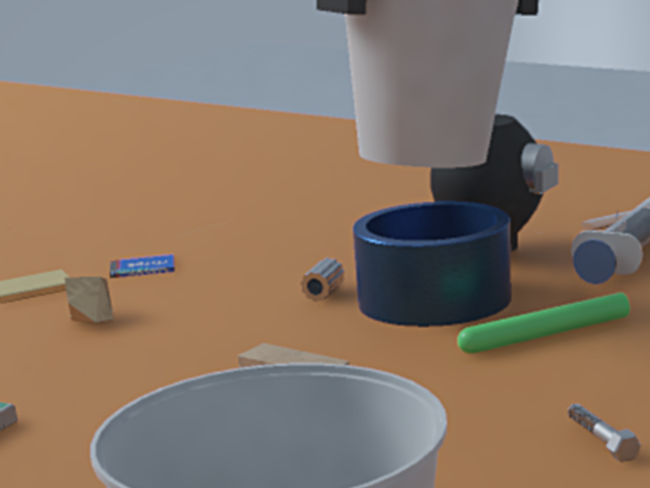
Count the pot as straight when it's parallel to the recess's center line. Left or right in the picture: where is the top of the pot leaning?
Right

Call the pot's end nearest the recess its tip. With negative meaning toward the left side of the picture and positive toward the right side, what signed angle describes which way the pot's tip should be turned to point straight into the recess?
+5.7°

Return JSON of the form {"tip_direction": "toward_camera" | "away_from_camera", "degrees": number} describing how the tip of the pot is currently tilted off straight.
{"tip_direction": "toward_camera", "degrees": 4.6}

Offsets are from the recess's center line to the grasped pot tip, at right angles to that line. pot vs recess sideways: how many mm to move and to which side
2 mm, right
